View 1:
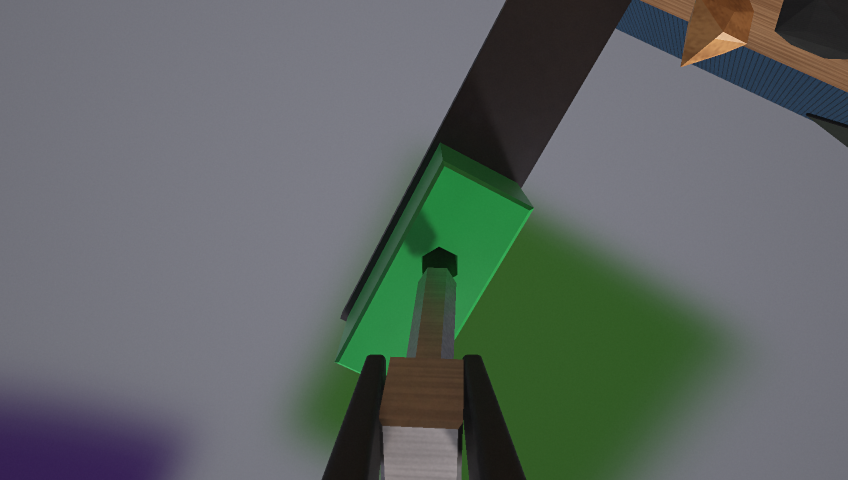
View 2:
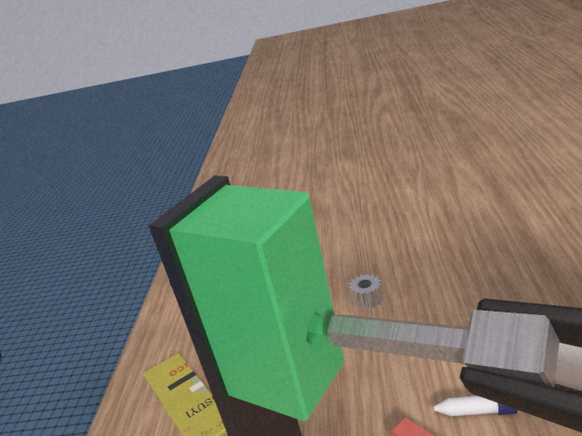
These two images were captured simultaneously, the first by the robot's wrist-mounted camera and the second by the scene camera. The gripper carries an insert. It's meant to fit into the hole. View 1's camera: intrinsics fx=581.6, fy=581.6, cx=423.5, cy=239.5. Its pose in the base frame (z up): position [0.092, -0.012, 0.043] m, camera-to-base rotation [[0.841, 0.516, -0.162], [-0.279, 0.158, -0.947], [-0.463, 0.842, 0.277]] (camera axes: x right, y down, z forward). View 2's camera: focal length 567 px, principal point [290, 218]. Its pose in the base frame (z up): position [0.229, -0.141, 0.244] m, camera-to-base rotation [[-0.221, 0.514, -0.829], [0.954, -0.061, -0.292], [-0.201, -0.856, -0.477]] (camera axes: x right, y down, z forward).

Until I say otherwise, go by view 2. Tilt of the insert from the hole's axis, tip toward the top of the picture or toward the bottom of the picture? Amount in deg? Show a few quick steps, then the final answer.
Tip at [336, 329]
50 mm back along its center line: [470, 345]
If it were straight, that would be at [472, 361]
The difference has a component of 14.9 px toward the top of the picture
At about 3.17 px/mm, that's 14.9 / 3.17 = 4.7 mm
Its back end leans asin(4.7 / 50) = 5° that way, so its tip points toward the bottom of the picture
Answer: down, 5 deg
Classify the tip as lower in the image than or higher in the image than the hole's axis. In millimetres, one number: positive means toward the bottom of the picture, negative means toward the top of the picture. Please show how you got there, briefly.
Tip at [336, 329], hole at [315, 328]
Gap along the axis ≈ 9.6 mm
Pushed straight in, it lands at [313, 324]
Its miss has a component of 4.1 px toward the top of the picture
Scale that way ≈ 2.67 px/mm
Offset = 4.1 / 2.67 = 1.5 mm
Answer: -1.5
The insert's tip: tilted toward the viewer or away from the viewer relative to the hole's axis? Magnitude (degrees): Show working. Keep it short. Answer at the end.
If it were straight, the insert would be seen about 64° from end-on
It's seen about 59° from end-on
Its back end leans 64 - 59 = 5° toward the viewer, so its tip points away from the viewer
Answer: away, 5 deg
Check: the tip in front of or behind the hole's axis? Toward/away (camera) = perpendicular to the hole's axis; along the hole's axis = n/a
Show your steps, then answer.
View 2: tip at [336, 329], hole at [315, 328]
View 1: tip at [437, 282], hole at [439, 265]
Let g be the gap along the axis, d the offset away from view 2's camera, and s the offset downward in view 2
s ≈ -1.5 mm
In view 2 it looks 7.7 mm out along the axis: 0.88 g + 0.47 d = 7.7
In view 1 it looks 5.3 mm out along the axis: 0.35 g - 0.91 d - 0.2 s = 5.3
Solving: g = 9.7 mm, d = -1.8 mm
Answer: in front
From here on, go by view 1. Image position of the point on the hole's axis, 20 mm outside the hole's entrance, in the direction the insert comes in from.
[441, 289]
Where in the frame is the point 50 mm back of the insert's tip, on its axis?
[427, 381]
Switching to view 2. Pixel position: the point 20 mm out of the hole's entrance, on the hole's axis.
[362, 340]
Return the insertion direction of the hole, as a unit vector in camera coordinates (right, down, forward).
[-0.84, -0.10, 0.53]
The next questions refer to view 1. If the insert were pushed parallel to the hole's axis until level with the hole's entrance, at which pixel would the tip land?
[436, 271]
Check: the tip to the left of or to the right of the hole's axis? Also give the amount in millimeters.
left, 1.1 mm
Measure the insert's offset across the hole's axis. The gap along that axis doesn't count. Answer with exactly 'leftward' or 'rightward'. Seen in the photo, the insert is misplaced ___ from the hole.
leftward
